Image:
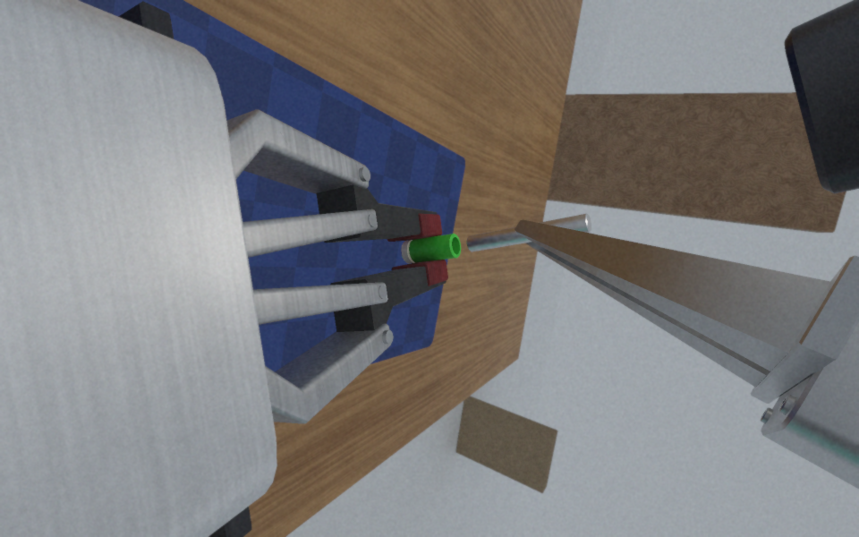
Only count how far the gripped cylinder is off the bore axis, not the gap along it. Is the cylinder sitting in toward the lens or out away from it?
out
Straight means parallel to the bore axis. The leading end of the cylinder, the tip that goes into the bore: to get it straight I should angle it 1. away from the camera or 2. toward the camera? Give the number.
2
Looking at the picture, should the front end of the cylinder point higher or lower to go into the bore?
higher
